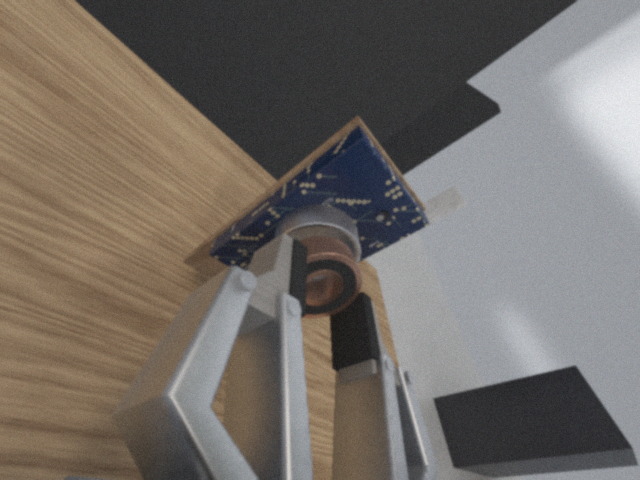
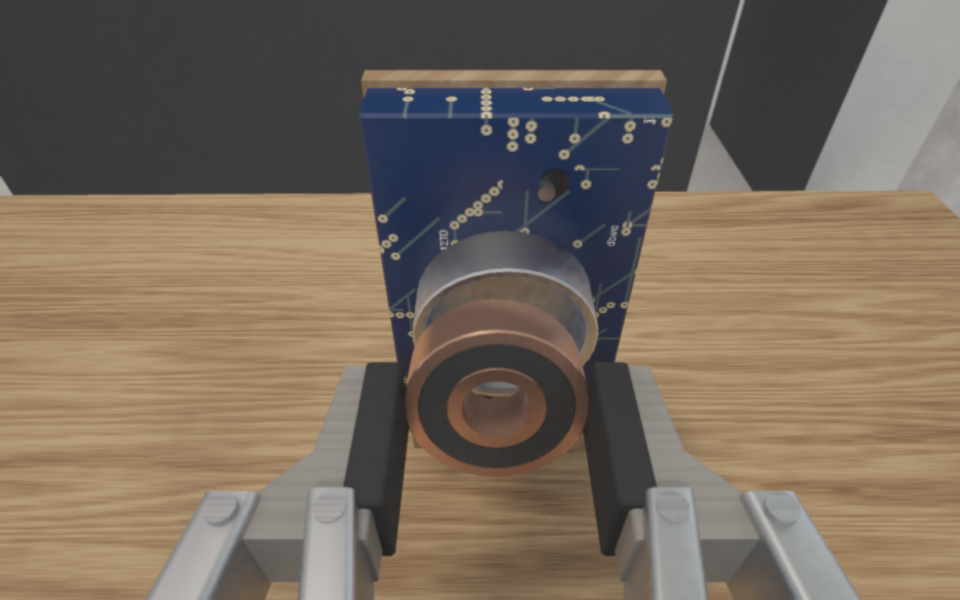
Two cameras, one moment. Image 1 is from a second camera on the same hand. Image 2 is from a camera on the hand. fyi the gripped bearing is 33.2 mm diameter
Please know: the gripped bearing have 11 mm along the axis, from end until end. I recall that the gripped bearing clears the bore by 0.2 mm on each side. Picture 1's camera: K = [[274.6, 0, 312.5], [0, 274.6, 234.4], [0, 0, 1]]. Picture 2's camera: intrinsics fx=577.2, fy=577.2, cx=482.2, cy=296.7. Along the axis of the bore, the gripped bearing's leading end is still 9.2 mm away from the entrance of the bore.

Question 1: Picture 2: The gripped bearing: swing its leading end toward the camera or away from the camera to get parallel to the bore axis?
Toward
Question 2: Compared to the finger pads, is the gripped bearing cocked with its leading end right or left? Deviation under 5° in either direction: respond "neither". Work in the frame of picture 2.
neither
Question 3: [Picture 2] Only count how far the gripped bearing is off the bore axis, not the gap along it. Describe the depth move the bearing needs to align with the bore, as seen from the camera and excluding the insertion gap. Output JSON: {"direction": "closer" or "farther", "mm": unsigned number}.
{"direction": "farther", "mm": 0.7}
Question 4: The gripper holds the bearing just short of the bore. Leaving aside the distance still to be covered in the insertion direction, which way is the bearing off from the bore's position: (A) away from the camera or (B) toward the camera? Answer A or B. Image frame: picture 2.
B
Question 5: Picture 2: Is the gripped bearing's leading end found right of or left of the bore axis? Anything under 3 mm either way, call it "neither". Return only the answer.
neither
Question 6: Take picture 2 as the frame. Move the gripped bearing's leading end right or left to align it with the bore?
Right
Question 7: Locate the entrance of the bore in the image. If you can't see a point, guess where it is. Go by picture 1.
(316, 256)
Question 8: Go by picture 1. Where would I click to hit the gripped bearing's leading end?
(314, 269)
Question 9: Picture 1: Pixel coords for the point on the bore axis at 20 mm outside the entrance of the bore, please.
(317, 294)
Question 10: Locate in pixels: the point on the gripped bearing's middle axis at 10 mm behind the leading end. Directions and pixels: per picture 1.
(320, 286)
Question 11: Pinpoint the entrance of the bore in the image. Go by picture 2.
(505, 340)
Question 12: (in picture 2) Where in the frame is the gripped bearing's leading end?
(495, 373)
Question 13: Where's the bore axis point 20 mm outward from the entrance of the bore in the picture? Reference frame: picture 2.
(508, 421)
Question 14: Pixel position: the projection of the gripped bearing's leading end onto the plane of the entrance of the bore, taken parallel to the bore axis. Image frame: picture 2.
(494, 338)
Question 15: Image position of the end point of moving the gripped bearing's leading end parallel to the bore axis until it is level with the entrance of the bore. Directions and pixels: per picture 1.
(314, 253)
